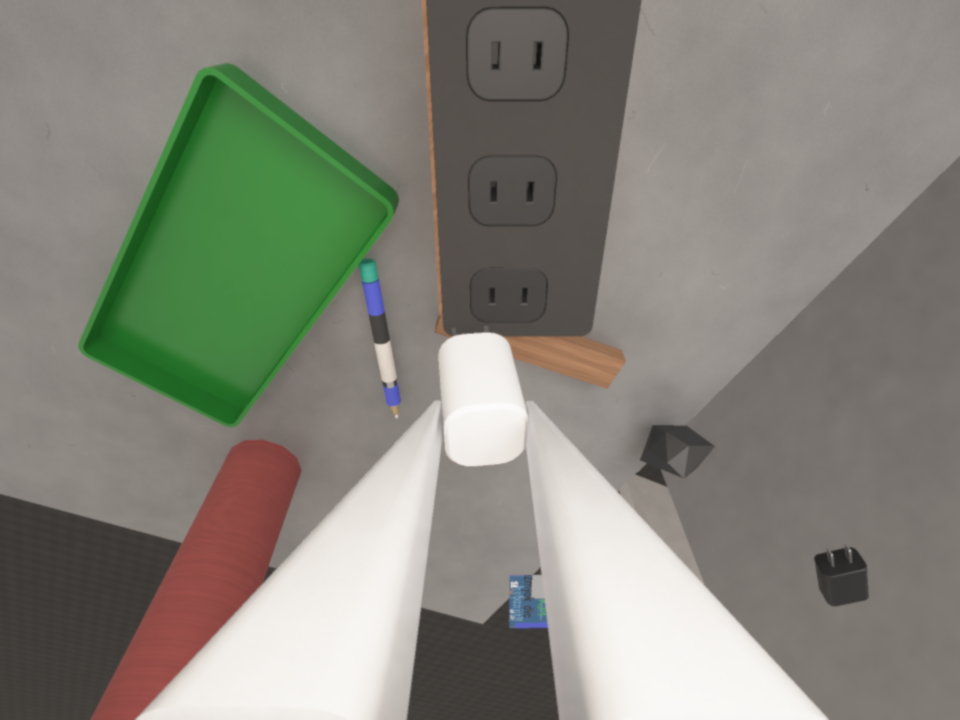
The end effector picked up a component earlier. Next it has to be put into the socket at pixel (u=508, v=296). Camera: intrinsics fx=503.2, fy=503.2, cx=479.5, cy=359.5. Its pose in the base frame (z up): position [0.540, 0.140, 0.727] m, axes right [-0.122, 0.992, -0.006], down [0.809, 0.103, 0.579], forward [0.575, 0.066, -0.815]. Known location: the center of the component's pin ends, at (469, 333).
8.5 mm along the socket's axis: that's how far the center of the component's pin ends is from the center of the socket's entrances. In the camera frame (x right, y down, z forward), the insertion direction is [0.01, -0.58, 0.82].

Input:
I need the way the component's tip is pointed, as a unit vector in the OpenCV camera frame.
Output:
[-0.11, -0.63, 0.77]

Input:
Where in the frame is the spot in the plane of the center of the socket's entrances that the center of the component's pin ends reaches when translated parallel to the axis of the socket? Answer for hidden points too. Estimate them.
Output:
(470, 321)

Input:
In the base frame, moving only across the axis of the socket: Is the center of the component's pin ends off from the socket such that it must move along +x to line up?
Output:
no

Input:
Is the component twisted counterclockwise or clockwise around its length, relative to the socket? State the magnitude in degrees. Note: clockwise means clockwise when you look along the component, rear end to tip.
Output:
counterclockwise, 0.2 deg

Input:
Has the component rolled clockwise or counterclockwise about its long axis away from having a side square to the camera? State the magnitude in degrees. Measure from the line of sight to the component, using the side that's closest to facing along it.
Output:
clockwise, 6.4 deg

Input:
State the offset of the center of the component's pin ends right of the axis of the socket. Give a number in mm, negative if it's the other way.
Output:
-16

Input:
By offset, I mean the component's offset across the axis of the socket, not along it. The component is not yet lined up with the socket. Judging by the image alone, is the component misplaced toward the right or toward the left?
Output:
Toward the left

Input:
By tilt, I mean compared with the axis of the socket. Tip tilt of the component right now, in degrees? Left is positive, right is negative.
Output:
+6.6°

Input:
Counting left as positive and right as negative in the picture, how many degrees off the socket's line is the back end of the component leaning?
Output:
-6.6°

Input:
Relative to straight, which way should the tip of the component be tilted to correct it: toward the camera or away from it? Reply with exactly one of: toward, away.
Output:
away

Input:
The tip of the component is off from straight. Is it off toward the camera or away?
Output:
toward

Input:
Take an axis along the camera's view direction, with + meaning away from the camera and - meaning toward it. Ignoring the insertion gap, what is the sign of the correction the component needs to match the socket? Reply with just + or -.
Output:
-

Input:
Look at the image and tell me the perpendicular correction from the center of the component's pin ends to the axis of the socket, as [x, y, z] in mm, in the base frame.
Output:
[-13.6, 13.6, 0.0]

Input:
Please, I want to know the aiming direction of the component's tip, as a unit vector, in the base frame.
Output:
[-0.06, -0.12, -0.99]

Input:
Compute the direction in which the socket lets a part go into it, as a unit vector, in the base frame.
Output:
[0.00, 0.00, -1.00]
